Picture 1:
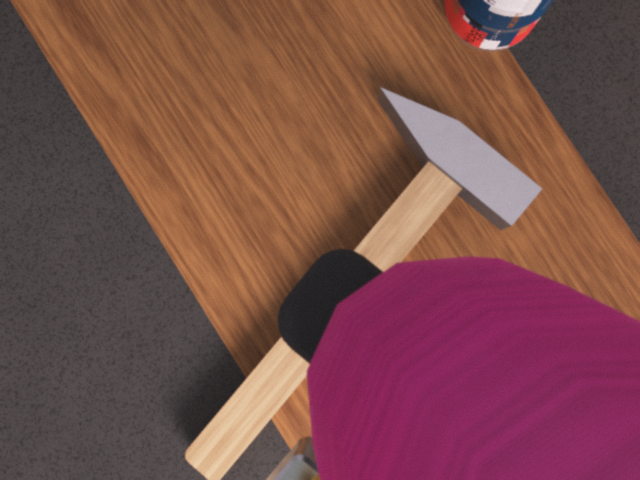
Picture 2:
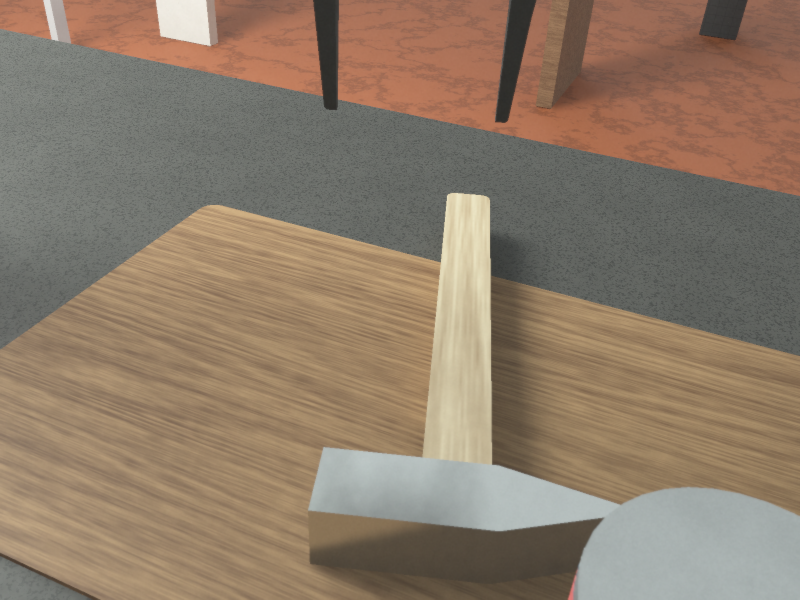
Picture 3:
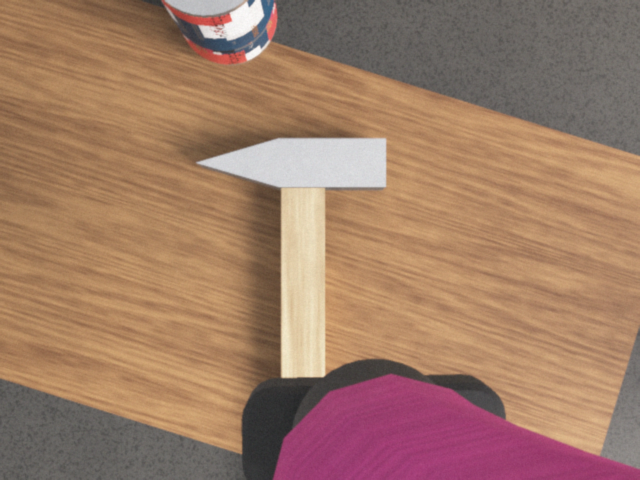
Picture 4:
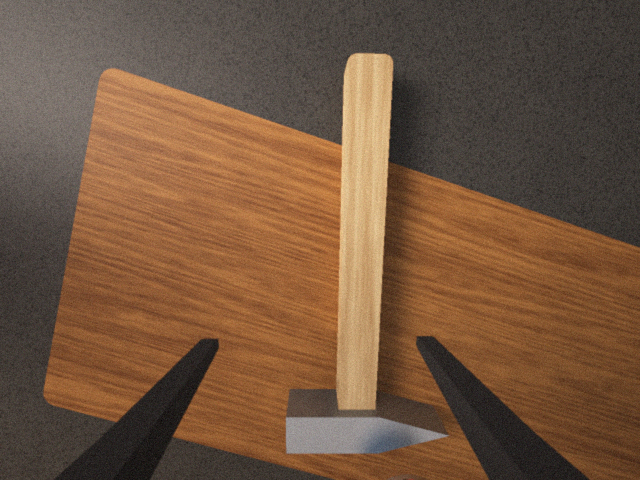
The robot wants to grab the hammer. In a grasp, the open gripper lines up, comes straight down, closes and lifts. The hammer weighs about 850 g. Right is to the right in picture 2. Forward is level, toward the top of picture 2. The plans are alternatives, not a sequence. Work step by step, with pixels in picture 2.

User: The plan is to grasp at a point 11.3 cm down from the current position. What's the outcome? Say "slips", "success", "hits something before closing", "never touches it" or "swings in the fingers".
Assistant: Open fingertips: (337, 312) and (469, 323)
Their height above the table: 1.4 cm
Way in: a finger hits the hammer at (471, 307).
Answer: hits something before closing

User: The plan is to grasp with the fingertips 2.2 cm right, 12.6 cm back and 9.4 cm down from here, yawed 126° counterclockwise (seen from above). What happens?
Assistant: Open fingertips: (413, 416) and (522, 541)
Their height above the table: 3.4 cm
Way in: clear.
Between the pads: nothing. They close 0.2 cm short of it.
Answer: The fingers miss it, and close on air.

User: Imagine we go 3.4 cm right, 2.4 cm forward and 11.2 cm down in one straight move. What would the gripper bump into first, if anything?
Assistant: Path of the gripper's tip: (415, 114) to (463, 293)
Height above the table: 12.7 cm to 1.6 cm
Nothing is in the way.
Answer: Nothing

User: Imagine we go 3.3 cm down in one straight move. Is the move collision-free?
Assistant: Path of the gripper's tip: (415, 114) to (411, 182)
Height above the table: 12.7 cm to 9.4 cm
Nothing is in the way.
Answer: Yes

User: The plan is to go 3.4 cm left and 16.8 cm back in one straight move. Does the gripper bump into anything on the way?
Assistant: Path of the gripper's tip: (415, 114) to (296, 344)
Height above the table: 12.7 cm to 12.7 cm
Nothing is in the way.
Answer: No
